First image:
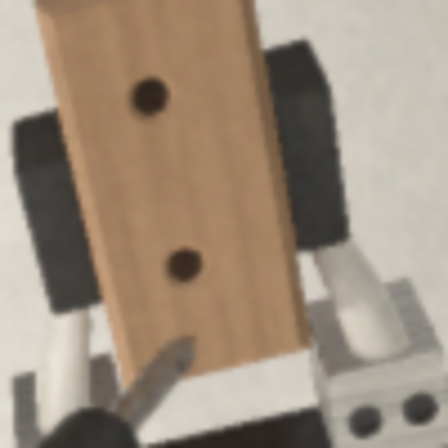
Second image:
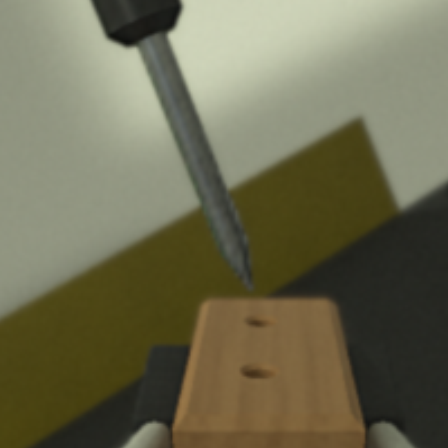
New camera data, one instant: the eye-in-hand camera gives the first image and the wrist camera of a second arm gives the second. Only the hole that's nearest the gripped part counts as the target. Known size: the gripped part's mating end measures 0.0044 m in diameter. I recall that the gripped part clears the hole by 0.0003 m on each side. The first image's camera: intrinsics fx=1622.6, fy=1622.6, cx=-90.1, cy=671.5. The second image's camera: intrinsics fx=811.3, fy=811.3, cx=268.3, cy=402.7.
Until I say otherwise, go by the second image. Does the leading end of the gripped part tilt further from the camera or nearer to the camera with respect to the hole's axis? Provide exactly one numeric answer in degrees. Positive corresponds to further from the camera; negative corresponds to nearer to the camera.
-5

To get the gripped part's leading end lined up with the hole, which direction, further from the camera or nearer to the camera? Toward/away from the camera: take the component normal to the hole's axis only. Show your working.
The second image: leading end at (251, 290), hole at (259, 370)
The first image: leading end at (193, 337), hole at (186, 266)
Let g be the gap along the axis, d the offset away from the second image's camera, and s the offset to the right in the second image
s ≈ -1.2 mm
In the second image it looks 11.8 mm out along the axis: 0.92 g + 0.4 d = 11.8
In the first image it looks 9.0 mm out along the axis: 0.33 g - 0.94 d + 0.02 s = 9.0
Solving: g = 14.7 mm, d = -4.4 mm
=> Further
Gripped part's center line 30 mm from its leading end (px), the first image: (119, 425)
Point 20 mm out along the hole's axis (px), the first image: (199, 317)
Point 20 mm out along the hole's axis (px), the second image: (258, 247)
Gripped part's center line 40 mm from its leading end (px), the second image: (139, 8)
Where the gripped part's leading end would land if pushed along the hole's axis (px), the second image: (251, 382)
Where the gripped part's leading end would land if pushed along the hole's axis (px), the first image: (184, 298)

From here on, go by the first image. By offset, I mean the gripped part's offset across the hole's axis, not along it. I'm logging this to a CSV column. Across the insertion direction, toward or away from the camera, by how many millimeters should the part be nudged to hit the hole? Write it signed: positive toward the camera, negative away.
4.4

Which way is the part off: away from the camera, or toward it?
away

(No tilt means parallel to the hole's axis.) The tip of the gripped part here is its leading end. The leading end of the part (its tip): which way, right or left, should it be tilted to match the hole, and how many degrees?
Left, 21°
